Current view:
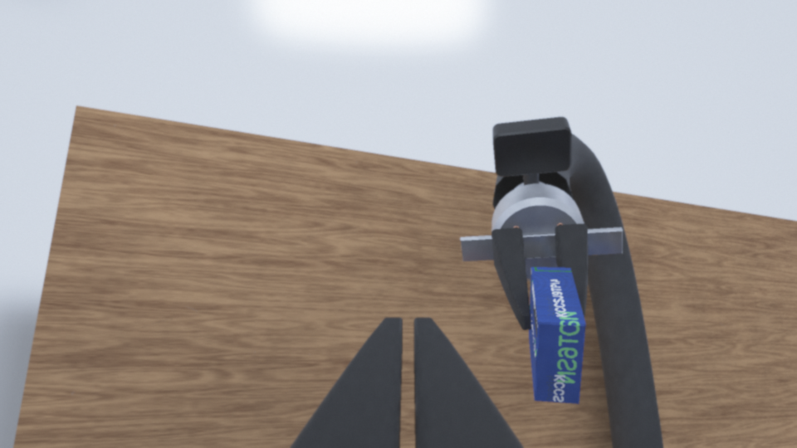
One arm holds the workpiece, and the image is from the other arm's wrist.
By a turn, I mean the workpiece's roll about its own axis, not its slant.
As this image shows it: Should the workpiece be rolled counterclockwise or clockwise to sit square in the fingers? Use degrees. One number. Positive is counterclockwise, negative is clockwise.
4.7
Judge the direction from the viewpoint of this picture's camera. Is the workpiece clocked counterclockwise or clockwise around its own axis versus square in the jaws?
Clockwise
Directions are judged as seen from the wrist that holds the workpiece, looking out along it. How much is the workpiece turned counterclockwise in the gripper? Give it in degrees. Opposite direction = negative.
4.7
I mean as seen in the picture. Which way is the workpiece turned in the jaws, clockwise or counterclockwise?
Clockwise
